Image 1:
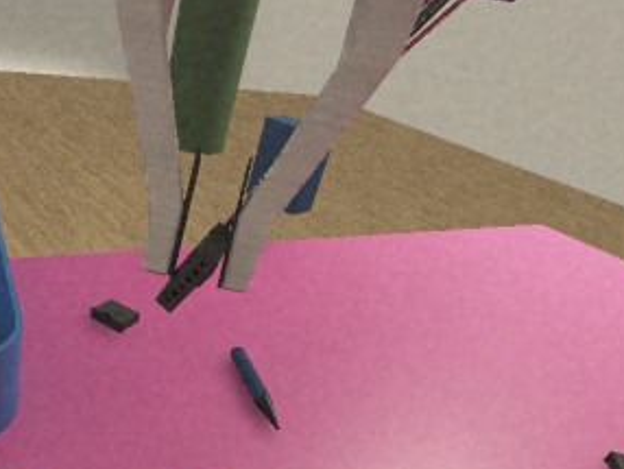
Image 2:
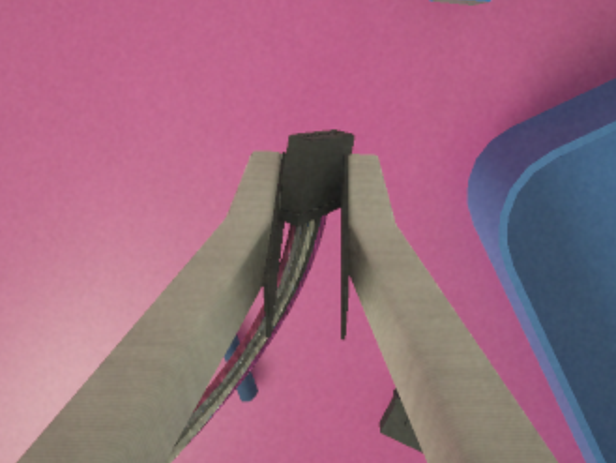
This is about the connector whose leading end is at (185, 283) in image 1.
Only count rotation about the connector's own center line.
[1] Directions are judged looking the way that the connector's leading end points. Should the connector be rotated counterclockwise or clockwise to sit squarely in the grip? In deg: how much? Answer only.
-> Clockwise, 28 deg

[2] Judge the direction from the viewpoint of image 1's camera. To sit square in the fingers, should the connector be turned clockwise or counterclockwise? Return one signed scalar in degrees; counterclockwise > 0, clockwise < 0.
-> +28

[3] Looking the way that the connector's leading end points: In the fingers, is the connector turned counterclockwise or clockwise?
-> Counterclockwise
